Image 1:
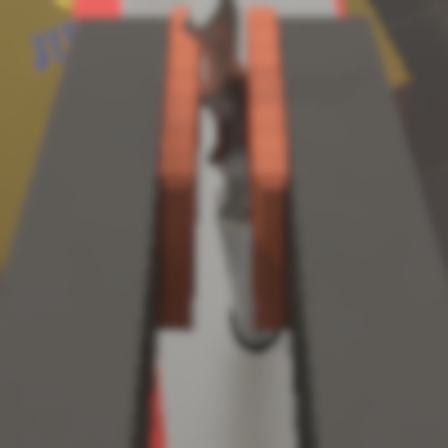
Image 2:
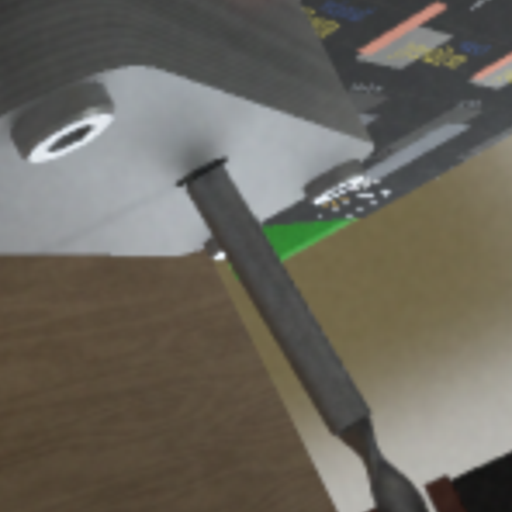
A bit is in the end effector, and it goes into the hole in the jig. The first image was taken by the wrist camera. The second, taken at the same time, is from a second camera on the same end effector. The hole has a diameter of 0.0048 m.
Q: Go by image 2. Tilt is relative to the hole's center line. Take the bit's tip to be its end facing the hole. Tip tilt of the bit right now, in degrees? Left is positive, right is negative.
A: +4.1°
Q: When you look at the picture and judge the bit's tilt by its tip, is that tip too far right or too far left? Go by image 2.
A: The tip is too far left.
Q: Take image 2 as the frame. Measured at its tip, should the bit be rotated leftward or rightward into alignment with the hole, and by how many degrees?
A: Rightward, 4.1°
